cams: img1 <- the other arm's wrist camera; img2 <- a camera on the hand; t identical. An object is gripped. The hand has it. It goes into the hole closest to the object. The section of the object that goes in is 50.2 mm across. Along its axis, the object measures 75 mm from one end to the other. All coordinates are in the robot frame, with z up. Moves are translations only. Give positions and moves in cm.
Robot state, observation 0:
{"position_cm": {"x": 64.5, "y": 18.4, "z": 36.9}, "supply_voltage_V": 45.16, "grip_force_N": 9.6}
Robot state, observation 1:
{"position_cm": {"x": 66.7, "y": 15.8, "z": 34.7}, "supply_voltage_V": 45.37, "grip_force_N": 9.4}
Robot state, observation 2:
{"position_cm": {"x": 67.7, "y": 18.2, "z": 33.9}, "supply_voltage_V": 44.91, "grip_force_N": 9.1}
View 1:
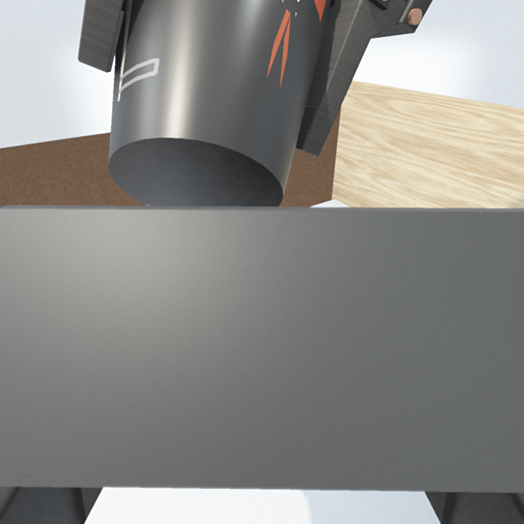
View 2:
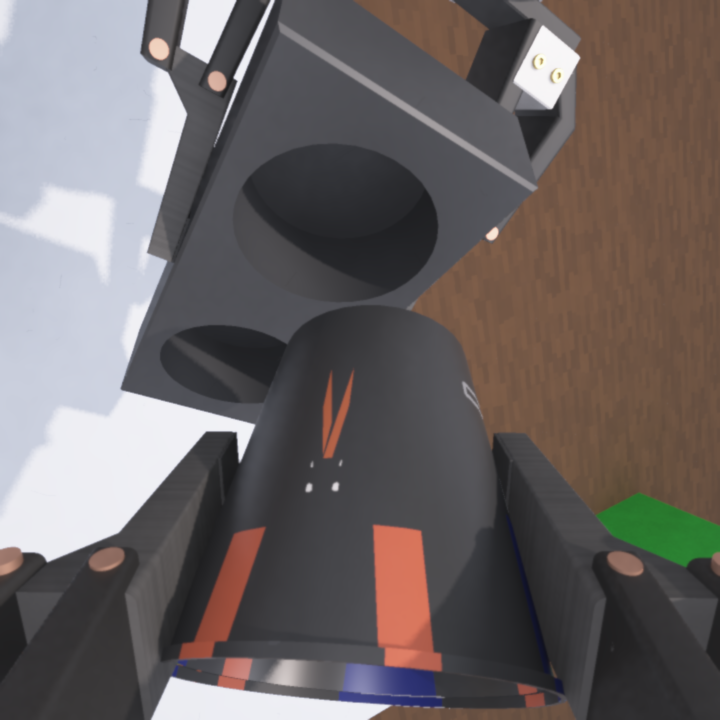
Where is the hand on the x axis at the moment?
67.7 cm
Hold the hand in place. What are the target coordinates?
{"x": 67.7, "y": 18.2, "z": 33.9}
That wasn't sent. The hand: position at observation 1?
{"x": 66.7, "y": 15.8, "z": 34.7}
